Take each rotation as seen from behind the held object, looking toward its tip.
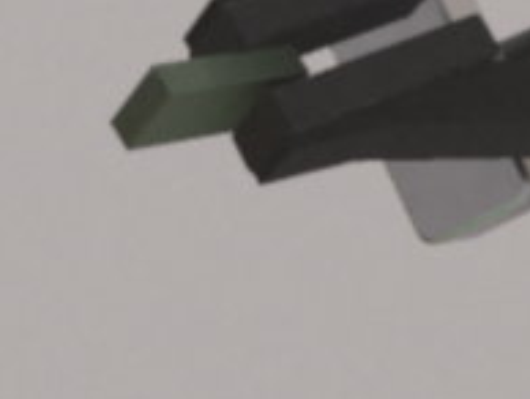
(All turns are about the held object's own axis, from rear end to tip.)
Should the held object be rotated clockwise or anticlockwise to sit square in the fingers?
anticlockwise
